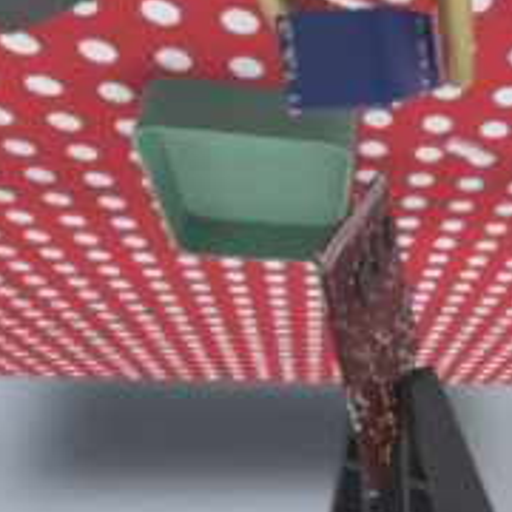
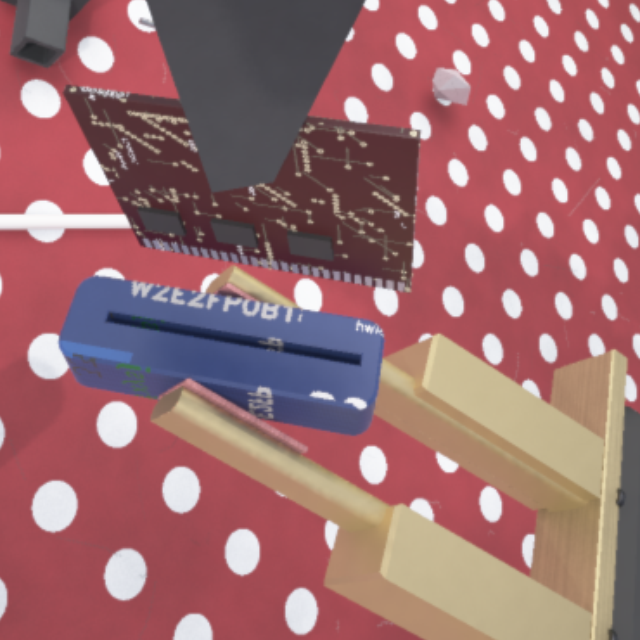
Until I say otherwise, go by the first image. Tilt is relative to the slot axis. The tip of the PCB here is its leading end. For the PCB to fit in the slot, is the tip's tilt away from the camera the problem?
No
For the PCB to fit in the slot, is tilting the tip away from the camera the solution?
Yes
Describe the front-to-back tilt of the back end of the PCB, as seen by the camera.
Leaning away from the camera
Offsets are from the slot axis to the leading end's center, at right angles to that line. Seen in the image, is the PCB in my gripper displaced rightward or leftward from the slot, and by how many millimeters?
Leftward, 8.5 mm
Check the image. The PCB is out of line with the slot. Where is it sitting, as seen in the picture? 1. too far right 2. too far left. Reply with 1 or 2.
2
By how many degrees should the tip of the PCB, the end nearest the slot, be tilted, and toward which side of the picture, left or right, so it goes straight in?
5° to the right
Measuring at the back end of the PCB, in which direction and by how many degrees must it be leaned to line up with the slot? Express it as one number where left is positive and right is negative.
+5°
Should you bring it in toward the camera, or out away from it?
Out away from it
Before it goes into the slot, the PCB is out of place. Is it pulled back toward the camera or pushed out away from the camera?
Pulled back
